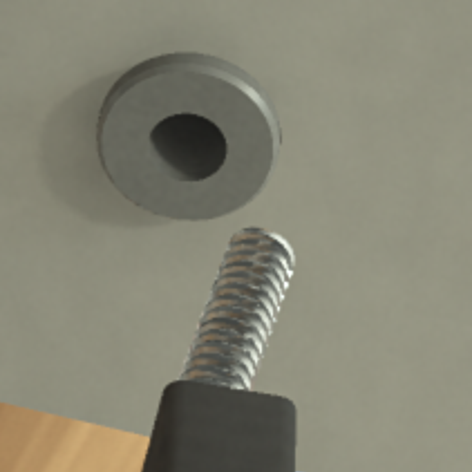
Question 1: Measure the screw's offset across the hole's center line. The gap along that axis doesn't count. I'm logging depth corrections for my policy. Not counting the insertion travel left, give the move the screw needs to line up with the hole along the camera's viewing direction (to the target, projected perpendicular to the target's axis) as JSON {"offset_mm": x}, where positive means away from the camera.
{"offset_mm": -3.6}

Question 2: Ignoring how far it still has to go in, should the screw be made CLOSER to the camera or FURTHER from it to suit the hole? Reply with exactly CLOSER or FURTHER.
CLOSER

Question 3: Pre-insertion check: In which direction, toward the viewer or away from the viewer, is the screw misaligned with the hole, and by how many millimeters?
Away from the viewer, 3.6 mm

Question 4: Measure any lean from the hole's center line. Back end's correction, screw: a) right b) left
a

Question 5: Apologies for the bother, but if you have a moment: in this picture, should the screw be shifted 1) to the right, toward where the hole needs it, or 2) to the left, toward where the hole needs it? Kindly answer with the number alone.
2

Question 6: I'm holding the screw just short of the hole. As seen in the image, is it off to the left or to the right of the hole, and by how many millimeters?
To the right, 5.9 mm

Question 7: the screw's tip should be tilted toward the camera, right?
no
